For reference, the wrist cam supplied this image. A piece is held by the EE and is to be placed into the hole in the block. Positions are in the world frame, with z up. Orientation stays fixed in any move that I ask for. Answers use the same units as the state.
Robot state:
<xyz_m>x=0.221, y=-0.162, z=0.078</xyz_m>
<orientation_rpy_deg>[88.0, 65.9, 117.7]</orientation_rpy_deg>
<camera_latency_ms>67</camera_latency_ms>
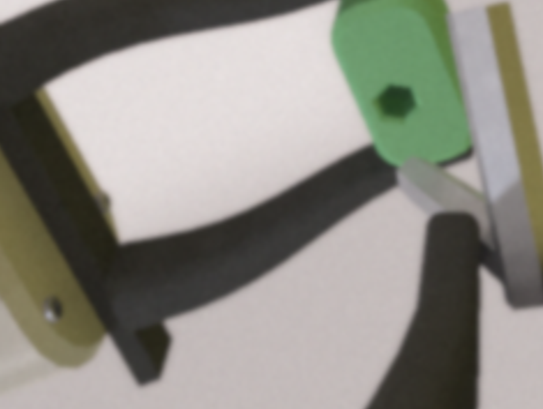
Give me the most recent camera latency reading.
67 ms

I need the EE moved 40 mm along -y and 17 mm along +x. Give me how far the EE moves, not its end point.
x=0.017, y=-0.040, z=0.000
